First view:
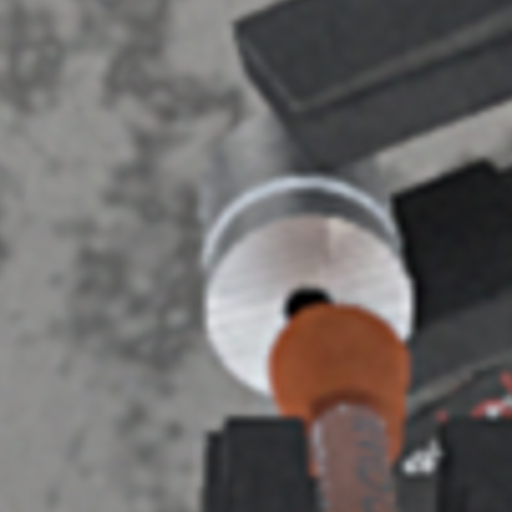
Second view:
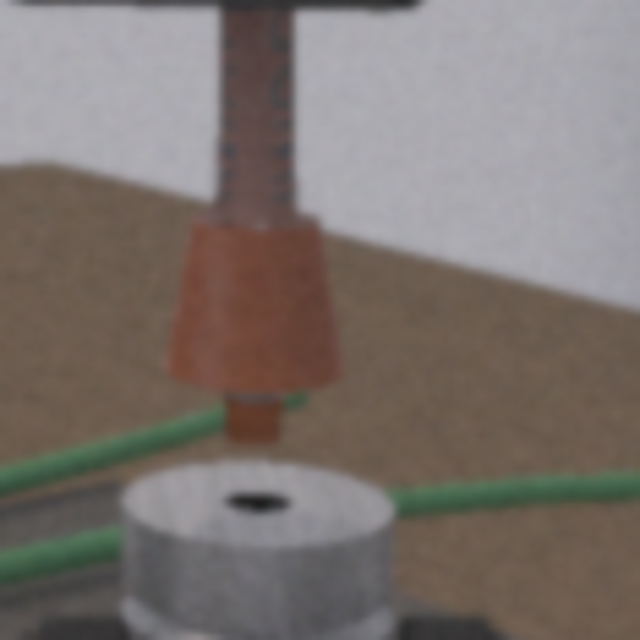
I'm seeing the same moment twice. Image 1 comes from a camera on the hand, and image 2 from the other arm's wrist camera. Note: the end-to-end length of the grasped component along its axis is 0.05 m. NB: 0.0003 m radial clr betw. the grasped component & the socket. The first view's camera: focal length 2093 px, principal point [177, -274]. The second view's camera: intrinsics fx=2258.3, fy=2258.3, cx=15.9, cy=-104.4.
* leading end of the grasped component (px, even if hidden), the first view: [332, 338]
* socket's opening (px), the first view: [308, 309]
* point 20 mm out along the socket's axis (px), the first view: [327, 439]
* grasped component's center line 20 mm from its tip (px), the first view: [354, 475]
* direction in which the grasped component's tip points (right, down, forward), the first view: [-0.01, -0.25, 0.97]
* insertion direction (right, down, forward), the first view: [-0.01, -0.25, 0.97]
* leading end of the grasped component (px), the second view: [253, 438]
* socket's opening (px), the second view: [257, 502]
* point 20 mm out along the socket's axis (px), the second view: [260, 208]
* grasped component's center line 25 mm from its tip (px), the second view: [257, 65]
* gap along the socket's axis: 4.8 mm
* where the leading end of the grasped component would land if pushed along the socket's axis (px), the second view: [252, 509]
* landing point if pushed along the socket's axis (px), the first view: [327, 309]

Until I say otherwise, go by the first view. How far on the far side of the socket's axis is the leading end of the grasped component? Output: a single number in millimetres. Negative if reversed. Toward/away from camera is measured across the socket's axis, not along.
0.3
